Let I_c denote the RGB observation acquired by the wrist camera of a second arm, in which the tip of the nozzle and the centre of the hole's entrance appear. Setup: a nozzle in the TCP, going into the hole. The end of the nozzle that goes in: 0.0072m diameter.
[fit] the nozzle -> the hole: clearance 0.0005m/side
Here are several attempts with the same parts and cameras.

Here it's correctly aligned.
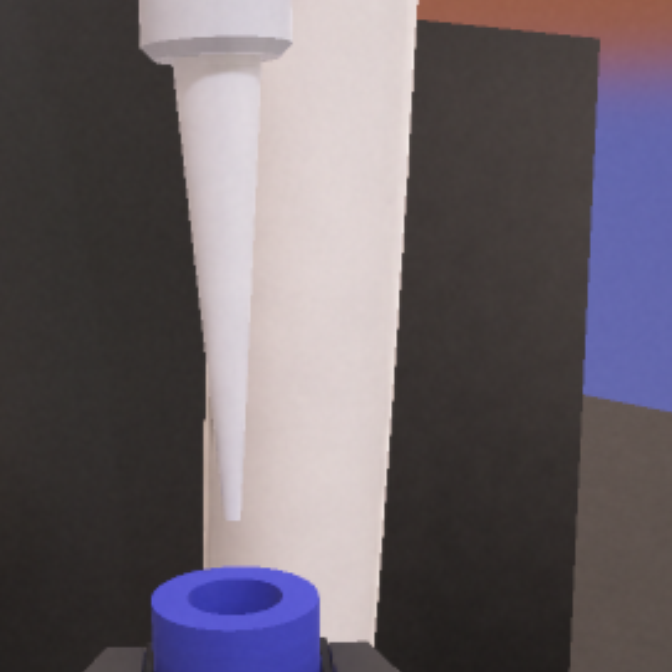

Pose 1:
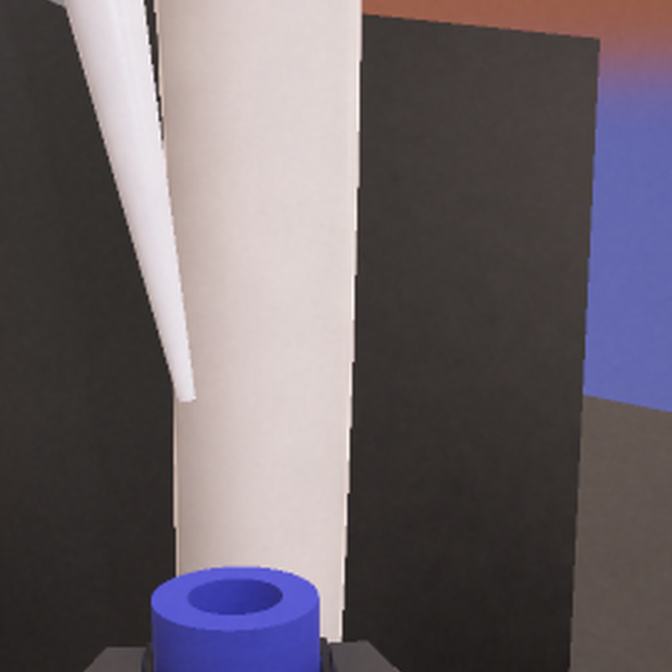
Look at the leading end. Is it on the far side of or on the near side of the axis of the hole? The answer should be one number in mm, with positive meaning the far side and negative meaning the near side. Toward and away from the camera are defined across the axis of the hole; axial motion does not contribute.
1.2
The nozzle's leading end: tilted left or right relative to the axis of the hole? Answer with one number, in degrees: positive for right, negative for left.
10
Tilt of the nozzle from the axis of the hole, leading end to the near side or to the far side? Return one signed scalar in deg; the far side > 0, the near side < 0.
-15
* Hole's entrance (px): [234, 596]
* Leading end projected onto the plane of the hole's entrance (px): [194, 592]
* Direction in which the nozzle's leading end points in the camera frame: [0.21, 0.97, -0.11]

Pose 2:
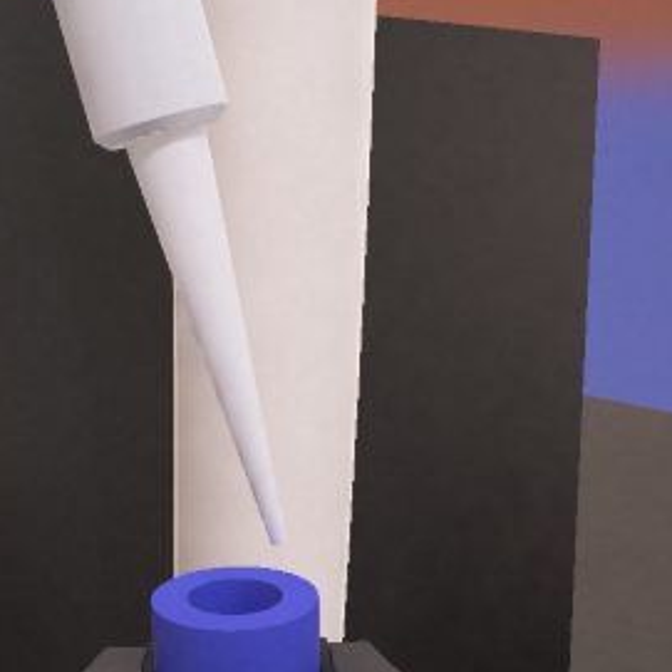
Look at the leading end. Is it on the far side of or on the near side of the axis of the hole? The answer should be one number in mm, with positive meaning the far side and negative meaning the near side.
6.2
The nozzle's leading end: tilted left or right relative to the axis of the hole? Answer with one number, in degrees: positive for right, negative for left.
14
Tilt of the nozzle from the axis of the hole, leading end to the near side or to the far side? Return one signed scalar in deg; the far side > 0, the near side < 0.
-1
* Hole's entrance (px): [234, 596]
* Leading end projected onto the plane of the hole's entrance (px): [279, 569]
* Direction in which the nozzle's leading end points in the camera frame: [0.27, 0.95, 0.13]

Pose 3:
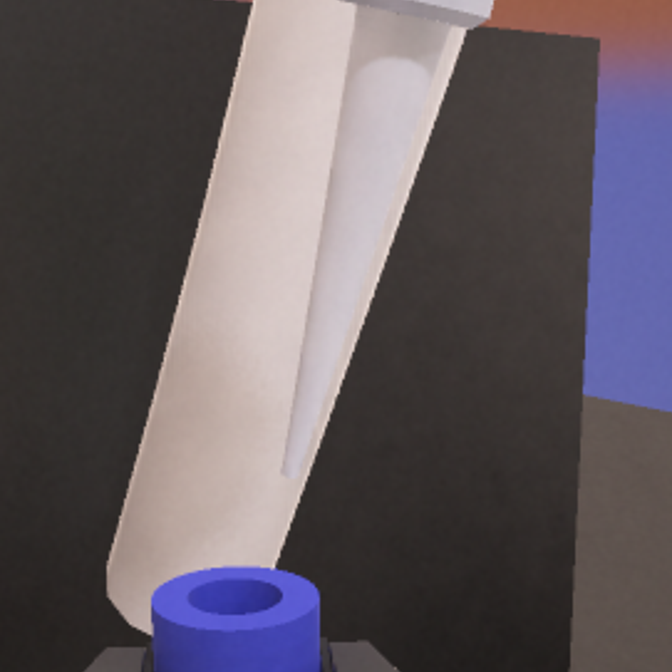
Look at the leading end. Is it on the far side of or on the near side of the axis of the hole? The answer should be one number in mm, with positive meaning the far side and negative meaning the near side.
0.2
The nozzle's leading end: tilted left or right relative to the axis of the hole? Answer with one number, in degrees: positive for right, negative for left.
-14
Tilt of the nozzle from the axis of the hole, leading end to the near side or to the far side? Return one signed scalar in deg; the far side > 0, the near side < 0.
10
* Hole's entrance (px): [234, 596]
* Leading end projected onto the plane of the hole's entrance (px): [292, 593]
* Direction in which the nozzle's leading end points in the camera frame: [-0.20, 0.93, 0.31]

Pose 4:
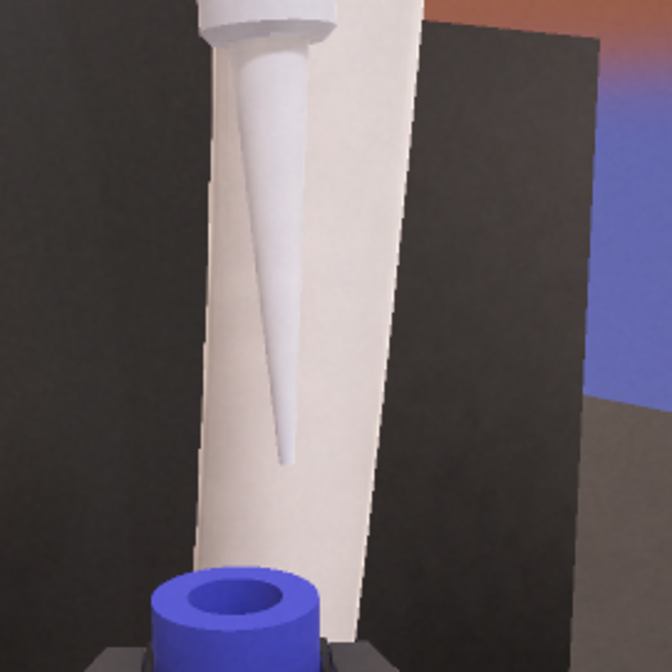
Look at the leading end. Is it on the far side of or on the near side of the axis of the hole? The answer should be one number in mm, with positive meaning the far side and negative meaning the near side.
9.0
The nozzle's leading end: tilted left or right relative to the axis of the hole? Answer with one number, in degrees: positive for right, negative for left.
1
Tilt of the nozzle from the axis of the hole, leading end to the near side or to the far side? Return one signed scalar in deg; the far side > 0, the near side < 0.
-1
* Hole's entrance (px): [234, 596]
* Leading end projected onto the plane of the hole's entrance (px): [289, 558]
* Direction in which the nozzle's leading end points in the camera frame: [0.05, 0.99, 0.14]
